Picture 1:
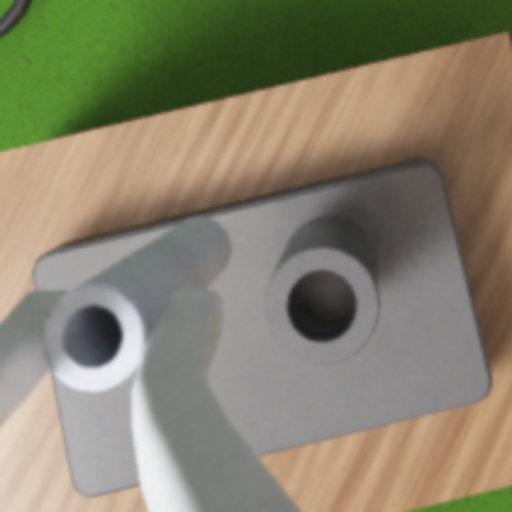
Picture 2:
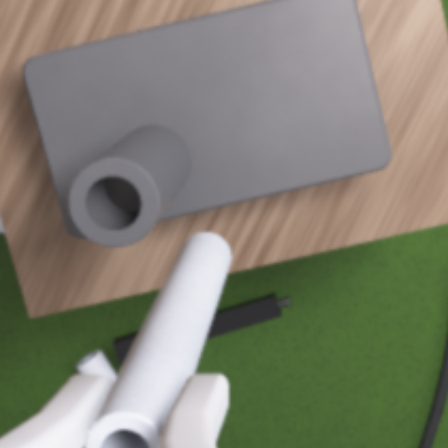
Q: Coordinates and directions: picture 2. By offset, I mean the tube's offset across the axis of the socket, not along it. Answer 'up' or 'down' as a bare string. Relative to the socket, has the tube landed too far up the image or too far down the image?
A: down

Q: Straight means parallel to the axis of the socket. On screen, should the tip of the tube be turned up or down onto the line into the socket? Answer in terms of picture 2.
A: down

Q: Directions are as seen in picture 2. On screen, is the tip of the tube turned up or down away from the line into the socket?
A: up

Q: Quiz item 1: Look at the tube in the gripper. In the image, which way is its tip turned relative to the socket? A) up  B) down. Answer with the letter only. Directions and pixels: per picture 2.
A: A

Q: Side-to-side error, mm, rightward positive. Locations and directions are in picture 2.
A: 22 mm

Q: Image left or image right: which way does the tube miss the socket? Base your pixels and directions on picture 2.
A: Image right
